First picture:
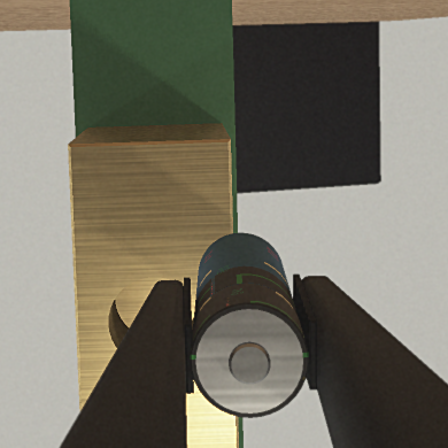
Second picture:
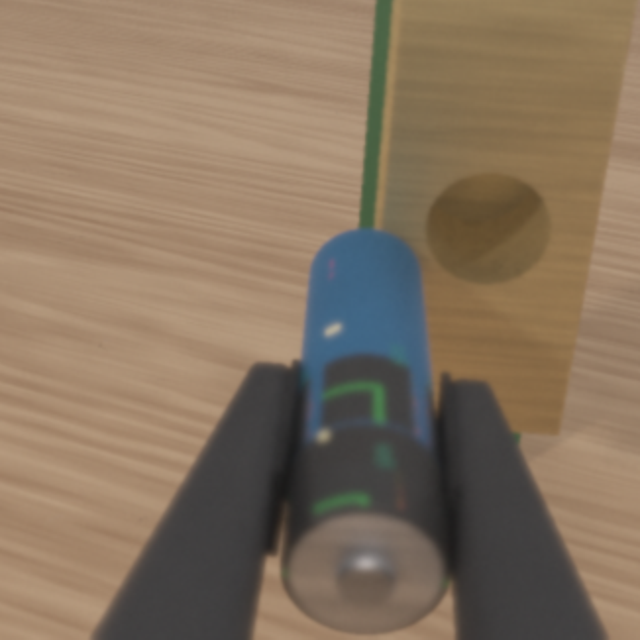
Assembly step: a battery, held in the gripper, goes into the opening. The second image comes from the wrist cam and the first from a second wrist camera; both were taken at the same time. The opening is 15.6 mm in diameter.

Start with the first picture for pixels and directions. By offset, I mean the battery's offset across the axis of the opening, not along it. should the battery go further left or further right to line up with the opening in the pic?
further left
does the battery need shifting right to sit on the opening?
no
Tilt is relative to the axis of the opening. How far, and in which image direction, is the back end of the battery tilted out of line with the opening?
2° to the left
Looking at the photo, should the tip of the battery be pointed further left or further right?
It should be pointed further left.
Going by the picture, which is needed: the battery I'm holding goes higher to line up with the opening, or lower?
lower
